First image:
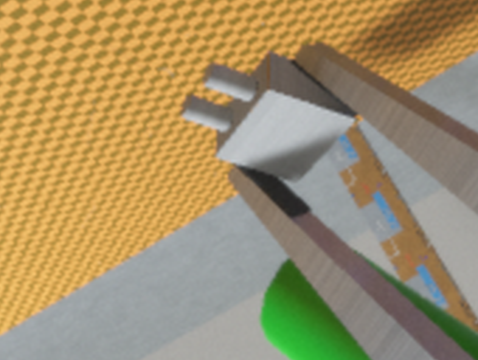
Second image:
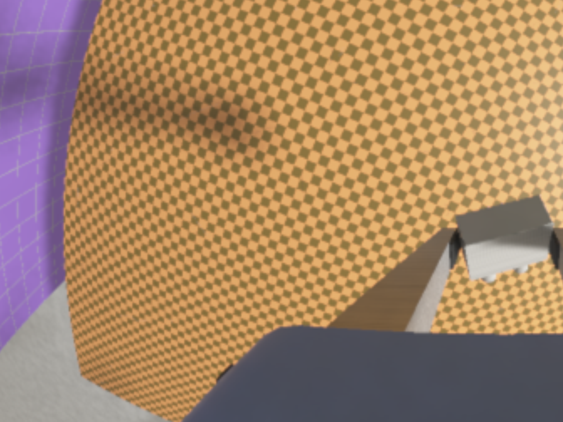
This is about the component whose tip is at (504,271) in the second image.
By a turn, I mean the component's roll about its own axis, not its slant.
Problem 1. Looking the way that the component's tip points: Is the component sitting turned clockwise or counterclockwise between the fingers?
counterclockwise
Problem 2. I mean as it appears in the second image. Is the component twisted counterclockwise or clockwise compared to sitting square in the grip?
counterclockwise
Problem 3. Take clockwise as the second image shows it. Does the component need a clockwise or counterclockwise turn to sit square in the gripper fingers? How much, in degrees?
clockwise, 18°
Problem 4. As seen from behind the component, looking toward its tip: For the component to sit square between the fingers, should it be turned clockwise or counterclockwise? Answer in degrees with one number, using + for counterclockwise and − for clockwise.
-18
